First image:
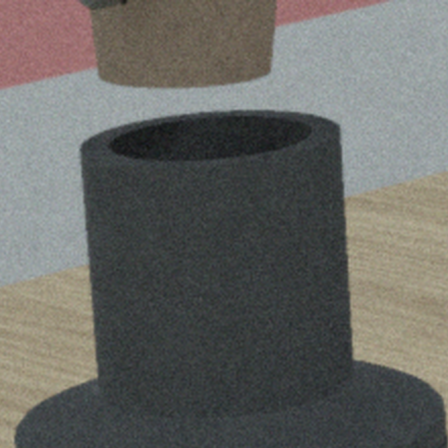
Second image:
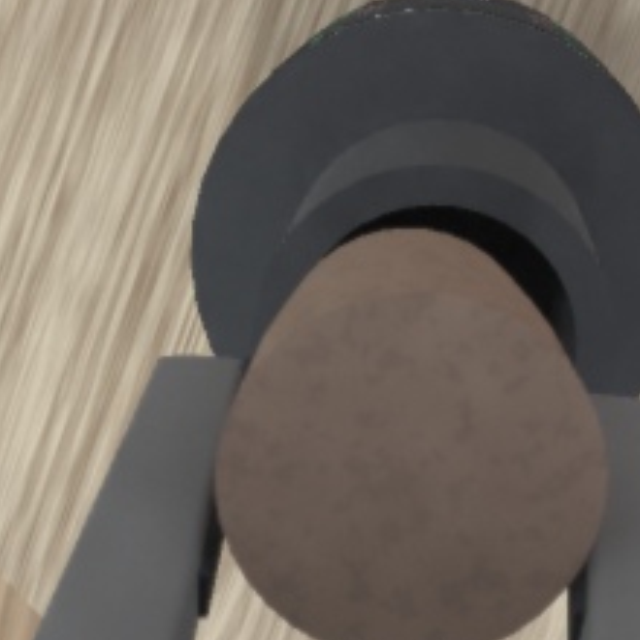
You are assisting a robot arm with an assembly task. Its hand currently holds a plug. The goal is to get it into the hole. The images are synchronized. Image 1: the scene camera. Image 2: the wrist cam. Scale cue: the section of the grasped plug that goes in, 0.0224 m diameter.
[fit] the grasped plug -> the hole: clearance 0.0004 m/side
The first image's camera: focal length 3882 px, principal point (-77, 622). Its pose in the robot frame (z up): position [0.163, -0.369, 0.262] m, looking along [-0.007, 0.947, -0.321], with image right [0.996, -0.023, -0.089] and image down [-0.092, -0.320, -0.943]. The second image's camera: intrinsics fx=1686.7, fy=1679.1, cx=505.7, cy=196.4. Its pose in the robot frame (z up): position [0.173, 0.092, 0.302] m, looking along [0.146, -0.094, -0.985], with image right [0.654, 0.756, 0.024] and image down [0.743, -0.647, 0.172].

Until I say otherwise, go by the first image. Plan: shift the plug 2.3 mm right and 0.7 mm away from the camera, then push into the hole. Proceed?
Not yet. Tilt the plug's rear end 2 deg left, pivoting on its leading end. Then make that move, and slide it straight in.

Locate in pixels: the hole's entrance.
(209, 138)

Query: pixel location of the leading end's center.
(184, 73)

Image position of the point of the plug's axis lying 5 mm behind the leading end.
(183, 29)

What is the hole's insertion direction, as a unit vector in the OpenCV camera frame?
[0.09, 0.94, 0.32]

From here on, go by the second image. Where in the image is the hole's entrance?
(434, 344)

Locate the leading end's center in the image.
(407, 351)

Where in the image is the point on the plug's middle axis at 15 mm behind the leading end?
(410, 414)

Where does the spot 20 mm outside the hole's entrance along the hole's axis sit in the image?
(430, 417)

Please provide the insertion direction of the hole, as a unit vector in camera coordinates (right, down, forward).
[-0.02, -0.17, 0.98]

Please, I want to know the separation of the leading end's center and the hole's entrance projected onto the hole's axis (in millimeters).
7.8

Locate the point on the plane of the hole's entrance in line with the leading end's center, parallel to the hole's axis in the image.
(410, 326)

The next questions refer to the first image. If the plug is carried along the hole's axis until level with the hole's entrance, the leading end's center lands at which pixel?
(189, 140)

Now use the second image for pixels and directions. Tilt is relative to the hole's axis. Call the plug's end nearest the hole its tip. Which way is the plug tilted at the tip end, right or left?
Left

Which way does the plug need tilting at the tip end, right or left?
Right
